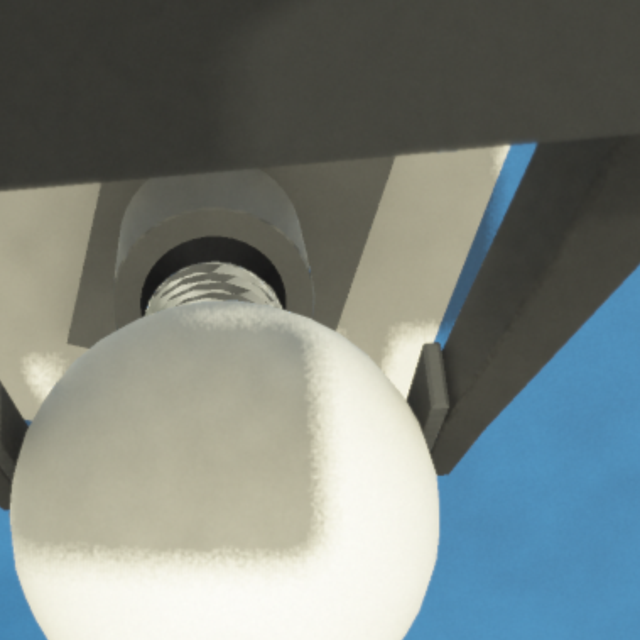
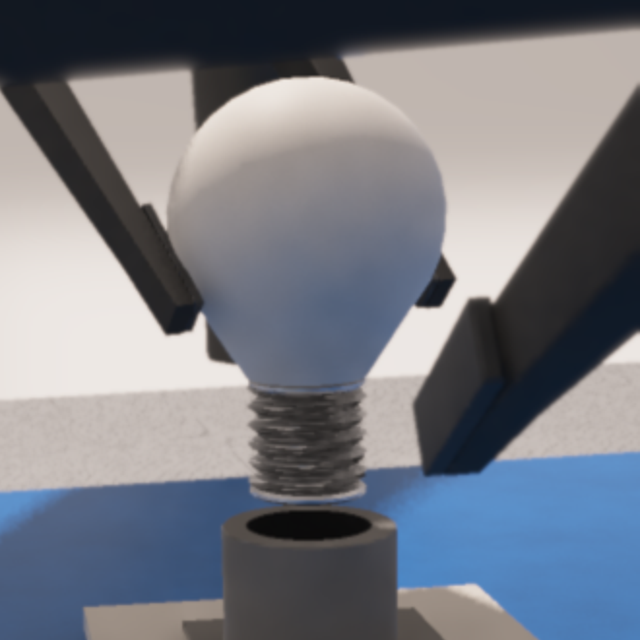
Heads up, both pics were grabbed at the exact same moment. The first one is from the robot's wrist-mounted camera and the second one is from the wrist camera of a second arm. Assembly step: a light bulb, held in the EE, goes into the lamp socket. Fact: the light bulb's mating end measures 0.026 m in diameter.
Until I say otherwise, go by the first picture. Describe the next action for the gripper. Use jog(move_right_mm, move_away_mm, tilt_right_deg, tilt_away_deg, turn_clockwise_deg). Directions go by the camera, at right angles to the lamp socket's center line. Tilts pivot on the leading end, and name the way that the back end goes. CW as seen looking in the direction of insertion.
jog(0.3, -0.4, 0, 0, 0)
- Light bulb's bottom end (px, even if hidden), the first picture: [212, 324]
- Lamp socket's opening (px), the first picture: [213, 305]
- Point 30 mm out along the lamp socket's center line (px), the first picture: [217, 382]
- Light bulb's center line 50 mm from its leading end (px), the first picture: [221, 474]
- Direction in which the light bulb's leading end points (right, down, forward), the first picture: [-0.01, -0.52, 0.86]
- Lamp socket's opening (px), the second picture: [308, 524]
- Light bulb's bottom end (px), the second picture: [307, 493]
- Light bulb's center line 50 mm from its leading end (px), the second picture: [304, 264]
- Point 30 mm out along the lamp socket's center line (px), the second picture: [306, 390]
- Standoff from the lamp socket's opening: 7.3 mm
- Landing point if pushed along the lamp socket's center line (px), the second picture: [308, 525]
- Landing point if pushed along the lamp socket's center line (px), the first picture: [212, 307]
